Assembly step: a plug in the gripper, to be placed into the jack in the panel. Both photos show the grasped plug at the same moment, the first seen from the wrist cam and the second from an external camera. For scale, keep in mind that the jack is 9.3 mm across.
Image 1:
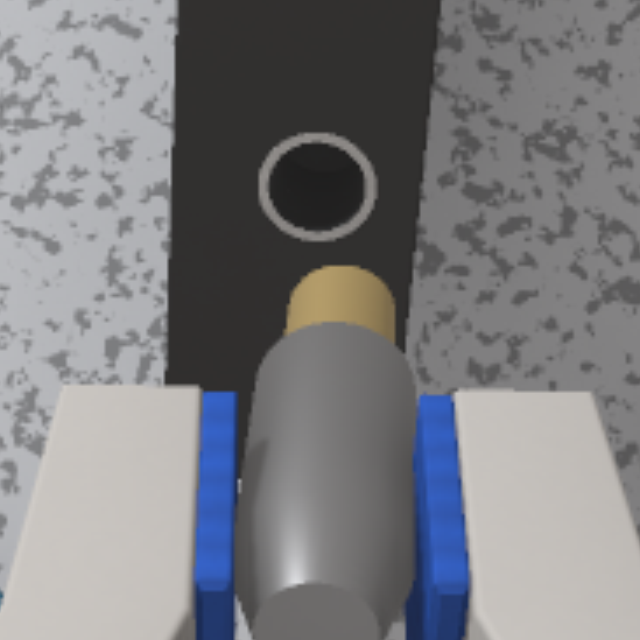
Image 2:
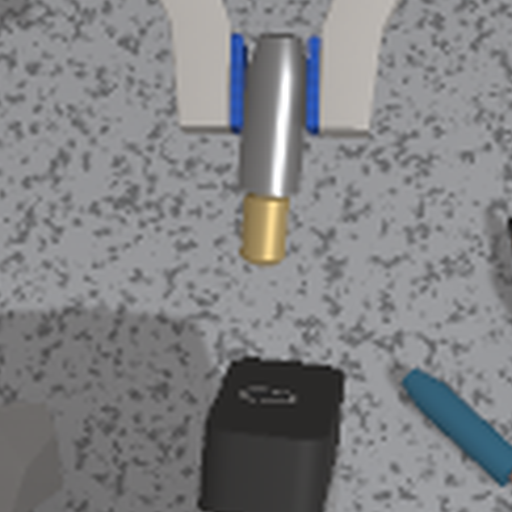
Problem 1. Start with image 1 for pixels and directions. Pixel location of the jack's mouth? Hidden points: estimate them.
[317, 187]

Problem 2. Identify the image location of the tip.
[342, 305]

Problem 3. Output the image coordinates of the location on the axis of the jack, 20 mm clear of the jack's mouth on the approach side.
[304, 285]

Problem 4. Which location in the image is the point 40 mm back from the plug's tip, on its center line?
[318, 602]

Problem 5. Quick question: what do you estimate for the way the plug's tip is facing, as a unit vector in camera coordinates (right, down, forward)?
[0.07, -0.49, 0.87]

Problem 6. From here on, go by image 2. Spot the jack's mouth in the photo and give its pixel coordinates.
[267, 396]

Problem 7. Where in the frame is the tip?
[261, 262]

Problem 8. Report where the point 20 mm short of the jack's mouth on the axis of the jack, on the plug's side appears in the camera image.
[276, 295]

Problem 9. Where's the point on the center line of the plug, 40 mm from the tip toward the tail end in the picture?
[279, 52]

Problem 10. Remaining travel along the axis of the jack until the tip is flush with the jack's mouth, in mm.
26 mm

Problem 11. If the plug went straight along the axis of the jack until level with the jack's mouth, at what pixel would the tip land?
[249, 396]

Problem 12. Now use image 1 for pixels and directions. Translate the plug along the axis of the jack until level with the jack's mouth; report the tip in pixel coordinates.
[353, 173]

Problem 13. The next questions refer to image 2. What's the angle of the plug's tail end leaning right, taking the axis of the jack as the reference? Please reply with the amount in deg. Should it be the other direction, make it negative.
0

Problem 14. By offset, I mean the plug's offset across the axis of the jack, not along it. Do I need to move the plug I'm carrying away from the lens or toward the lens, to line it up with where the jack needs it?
I need to move it away from the lens.

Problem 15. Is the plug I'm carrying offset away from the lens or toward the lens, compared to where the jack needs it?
It's offset toward the lens.

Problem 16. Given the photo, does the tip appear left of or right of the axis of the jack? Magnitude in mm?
left, 3 mm

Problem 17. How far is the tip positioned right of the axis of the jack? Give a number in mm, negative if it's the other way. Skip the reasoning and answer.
-3
